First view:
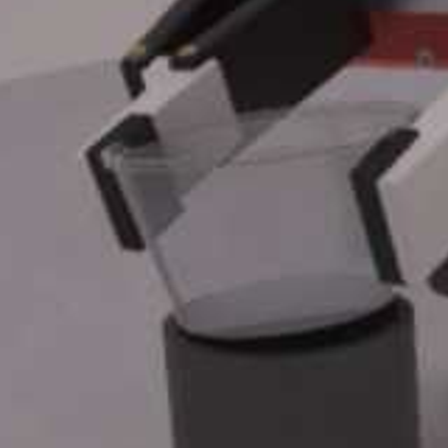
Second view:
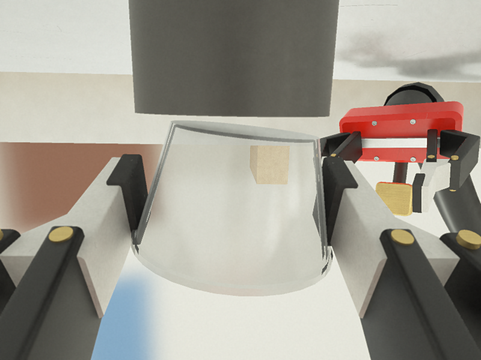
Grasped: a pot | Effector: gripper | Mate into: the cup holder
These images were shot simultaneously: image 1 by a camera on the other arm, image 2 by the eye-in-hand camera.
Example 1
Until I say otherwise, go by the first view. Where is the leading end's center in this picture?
[286, 304]
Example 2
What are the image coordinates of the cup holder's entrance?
[287, 316]
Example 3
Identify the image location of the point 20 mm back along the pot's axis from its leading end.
[272, 207]
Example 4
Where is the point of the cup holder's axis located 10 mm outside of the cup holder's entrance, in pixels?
[284, 269]
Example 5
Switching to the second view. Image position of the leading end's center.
[245, 128]
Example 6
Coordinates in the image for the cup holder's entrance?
[232, 113]
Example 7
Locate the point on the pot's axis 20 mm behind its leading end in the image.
[237, 193]
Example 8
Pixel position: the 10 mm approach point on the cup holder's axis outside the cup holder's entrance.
[232, 149]
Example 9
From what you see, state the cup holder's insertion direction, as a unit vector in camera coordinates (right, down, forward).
[0.02, -0.97, -0.24]
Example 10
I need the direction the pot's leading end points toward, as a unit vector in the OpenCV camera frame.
[0.11, -0.97, -0.23]
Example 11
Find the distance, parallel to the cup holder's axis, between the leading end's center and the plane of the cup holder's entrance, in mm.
4.4 mm
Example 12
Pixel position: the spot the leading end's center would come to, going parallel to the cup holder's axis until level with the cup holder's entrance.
[245, 113]
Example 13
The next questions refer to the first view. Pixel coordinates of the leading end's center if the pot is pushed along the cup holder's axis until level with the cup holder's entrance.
[287, 325]
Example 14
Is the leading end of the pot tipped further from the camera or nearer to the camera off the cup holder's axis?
nearer
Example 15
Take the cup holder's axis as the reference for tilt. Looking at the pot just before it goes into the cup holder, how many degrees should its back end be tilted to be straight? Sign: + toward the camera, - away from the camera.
+3°
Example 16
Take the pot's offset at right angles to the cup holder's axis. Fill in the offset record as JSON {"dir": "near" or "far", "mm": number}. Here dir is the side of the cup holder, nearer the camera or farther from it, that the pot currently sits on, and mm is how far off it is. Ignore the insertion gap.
{"dir": "near", "mm": 6.5}
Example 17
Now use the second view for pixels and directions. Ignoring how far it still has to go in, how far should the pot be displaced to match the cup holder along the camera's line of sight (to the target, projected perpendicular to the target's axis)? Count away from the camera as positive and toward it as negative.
-5.4 mm
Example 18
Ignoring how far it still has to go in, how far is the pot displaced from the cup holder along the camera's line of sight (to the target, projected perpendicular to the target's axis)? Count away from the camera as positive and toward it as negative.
+5.4 mm
